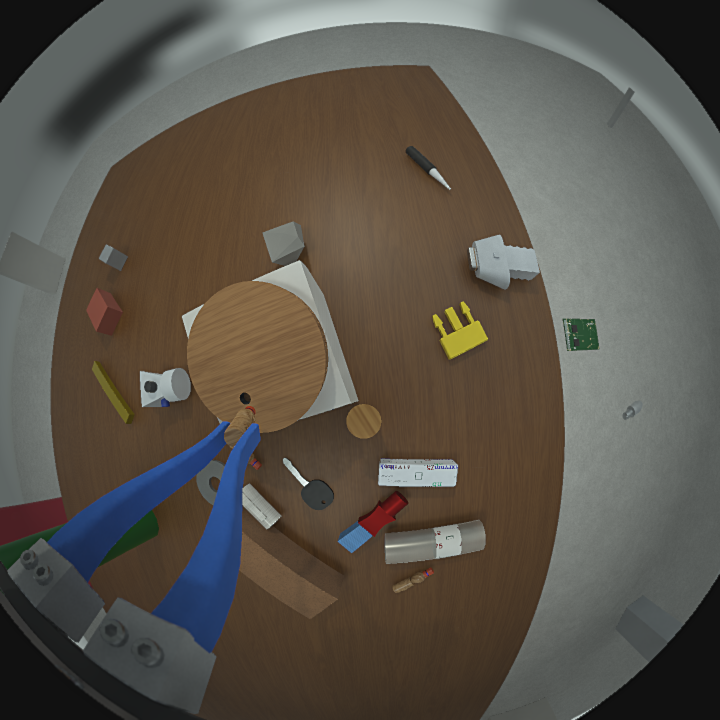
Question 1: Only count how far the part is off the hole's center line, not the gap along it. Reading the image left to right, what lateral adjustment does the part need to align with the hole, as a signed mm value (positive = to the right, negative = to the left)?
-8.1 mm

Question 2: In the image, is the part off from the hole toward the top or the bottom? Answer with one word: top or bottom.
bottom

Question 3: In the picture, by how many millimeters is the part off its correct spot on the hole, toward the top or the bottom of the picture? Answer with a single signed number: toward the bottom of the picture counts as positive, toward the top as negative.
+4.3 mm

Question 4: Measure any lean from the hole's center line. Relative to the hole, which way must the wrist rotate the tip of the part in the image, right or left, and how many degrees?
Right, 12 degrees

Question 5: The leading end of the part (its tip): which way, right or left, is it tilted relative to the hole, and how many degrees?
Left, 12°
